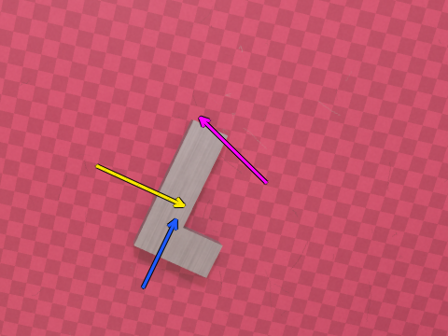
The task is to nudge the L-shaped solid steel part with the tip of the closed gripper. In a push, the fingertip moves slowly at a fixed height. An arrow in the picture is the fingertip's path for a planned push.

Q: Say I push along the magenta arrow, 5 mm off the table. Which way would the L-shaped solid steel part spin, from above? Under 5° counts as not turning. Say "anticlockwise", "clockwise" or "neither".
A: anticlockwise
